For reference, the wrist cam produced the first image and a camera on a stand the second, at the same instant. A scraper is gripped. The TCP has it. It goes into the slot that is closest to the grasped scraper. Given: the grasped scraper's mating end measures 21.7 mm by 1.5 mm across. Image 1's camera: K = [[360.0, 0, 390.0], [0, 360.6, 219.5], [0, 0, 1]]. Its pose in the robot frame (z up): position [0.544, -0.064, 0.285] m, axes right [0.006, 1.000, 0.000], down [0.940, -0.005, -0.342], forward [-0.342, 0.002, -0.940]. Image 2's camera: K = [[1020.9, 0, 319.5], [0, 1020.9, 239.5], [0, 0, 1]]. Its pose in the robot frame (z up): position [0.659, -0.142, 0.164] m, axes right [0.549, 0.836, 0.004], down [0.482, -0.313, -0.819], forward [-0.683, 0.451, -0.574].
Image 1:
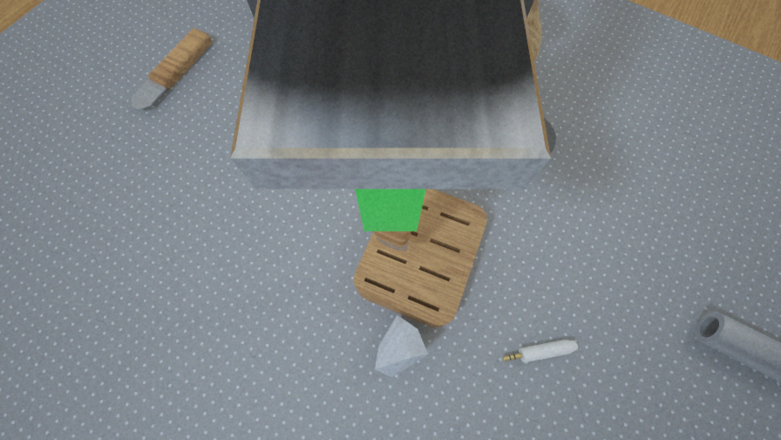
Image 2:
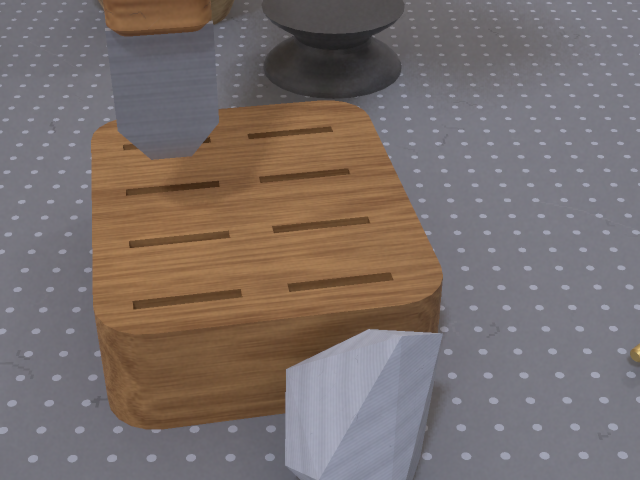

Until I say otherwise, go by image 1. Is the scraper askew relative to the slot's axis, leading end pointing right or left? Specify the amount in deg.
0.0°
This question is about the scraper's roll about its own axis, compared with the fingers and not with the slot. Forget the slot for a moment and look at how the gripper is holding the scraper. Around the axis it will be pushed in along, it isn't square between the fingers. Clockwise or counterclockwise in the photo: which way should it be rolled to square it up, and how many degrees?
counterclockwise, 22.3 degrees
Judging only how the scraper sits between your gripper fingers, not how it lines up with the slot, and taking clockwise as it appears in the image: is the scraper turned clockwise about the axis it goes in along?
Yes
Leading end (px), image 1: [391, 247]
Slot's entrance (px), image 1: [391, 256]
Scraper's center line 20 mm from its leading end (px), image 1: [392, 239]
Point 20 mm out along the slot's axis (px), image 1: [391, 249]
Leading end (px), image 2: [171, 157]
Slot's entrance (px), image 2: [179, 239]
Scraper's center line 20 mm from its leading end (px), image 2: [163, 74]
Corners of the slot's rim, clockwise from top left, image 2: [128, 240], [228, 230], [230, 237], [129, 248]
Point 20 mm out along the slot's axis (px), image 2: [172, 165]
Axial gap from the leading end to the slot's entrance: 22 mm
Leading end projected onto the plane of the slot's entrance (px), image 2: [179, 238]
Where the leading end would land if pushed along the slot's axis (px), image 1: [391, 255]
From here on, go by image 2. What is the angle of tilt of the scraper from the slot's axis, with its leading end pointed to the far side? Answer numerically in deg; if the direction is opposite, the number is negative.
0.0
